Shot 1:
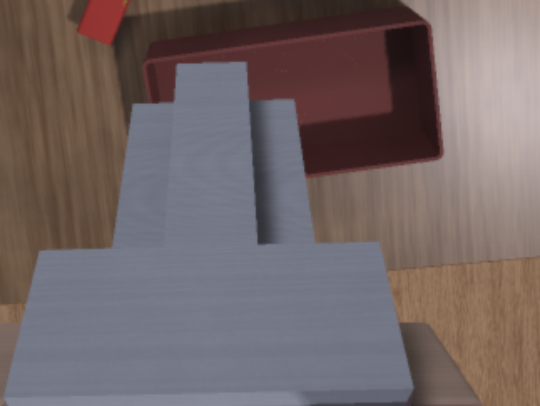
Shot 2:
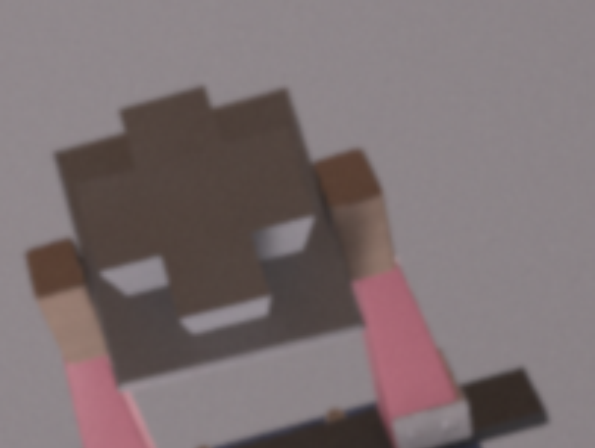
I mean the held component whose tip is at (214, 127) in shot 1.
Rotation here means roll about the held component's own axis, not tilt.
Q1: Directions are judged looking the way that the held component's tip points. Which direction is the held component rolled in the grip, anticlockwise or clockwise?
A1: Anticlockwise
